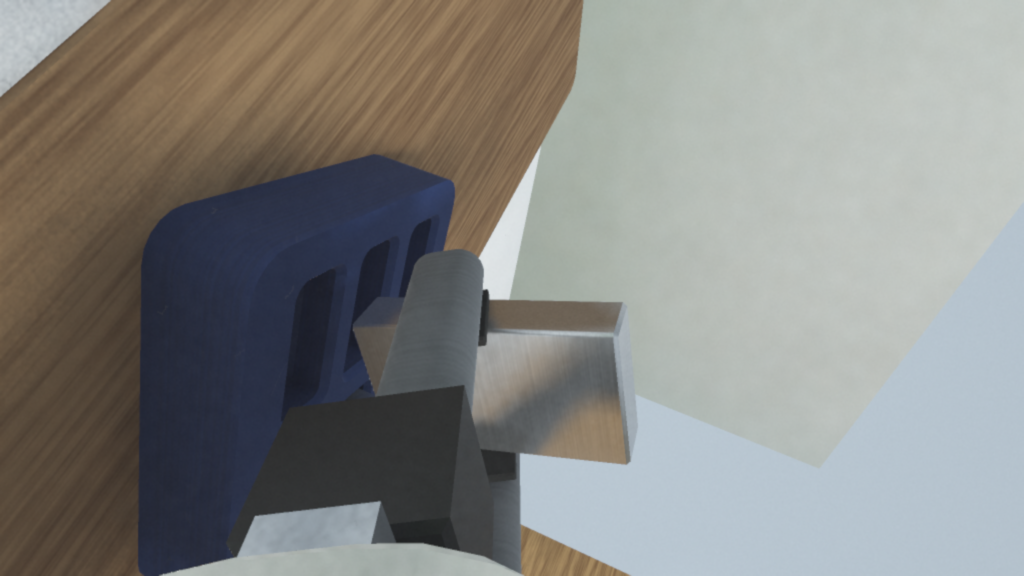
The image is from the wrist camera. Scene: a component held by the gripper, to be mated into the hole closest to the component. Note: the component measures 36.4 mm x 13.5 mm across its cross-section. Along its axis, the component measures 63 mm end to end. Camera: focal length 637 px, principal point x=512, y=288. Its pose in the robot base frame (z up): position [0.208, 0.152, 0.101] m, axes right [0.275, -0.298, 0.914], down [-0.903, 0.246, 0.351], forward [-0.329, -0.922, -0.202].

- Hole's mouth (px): x=314, y=348
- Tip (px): x=382, y=369
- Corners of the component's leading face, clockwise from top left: x=375, y=300, x=408, y=406, x=389, y=436, x=351, y=326
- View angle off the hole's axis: 65 degrees
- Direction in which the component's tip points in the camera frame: [-0.94, -0.01, 0.34]
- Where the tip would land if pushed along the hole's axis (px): x=324, y=344
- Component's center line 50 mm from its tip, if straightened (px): x=563, y=447

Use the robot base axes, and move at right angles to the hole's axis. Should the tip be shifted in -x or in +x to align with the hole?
+x

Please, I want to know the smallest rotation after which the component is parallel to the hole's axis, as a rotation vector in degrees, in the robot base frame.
[2, -21, 0]

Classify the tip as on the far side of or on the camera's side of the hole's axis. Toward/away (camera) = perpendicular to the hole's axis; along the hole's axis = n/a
Far side

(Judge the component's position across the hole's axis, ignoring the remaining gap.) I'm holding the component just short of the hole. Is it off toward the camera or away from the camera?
It's off away from the camera.

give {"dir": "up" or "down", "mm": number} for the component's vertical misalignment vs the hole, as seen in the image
{"dir": "up", "mm": 2.0}

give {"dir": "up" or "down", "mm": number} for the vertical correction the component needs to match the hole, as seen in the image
{"dir": "down", "mm": 2.0}

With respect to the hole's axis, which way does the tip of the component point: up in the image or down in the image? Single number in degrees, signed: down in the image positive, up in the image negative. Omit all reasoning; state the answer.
17

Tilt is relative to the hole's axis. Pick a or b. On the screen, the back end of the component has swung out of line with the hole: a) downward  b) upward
b

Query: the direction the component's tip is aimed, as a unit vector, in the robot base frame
[-0.36, -0.04, -0.93]

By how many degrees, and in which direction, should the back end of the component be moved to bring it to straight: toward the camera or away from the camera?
13°, away from the camera

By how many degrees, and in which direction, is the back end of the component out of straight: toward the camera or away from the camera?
13°, toward the camera

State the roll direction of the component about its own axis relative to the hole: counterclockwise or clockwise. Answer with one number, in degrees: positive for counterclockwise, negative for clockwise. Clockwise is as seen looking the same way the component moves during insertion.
12
